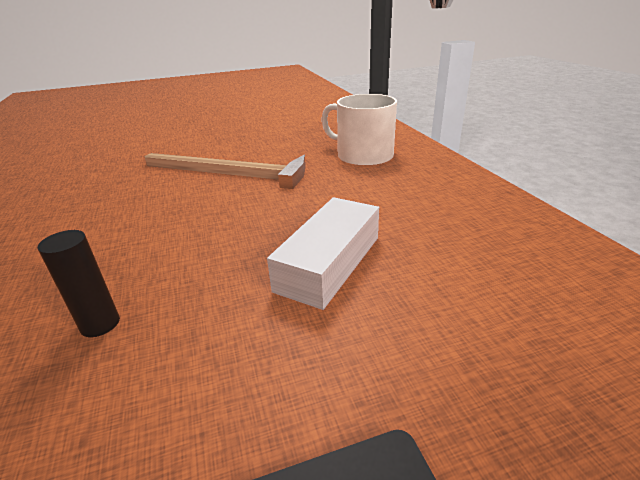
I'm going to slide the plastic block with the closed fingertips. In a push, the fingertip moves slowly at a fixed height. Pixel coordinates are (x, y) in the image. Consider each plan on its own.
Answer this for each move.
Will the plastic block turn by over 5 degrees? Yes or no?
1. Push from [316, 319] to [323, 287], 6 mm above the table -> No
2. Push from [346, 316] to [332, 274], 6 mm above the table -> Yes
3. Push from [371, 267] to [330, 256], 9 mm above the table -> No
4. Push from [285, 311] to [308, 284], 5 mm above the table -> No
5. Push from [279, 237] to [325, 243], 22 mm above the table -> No
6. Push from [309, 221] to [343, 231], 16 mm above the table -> Yes
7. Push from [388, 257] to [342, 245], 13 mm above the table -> Yes
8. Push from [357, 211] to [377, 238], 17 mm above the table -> Yes
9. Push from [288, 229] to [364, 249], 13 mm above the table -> Yes
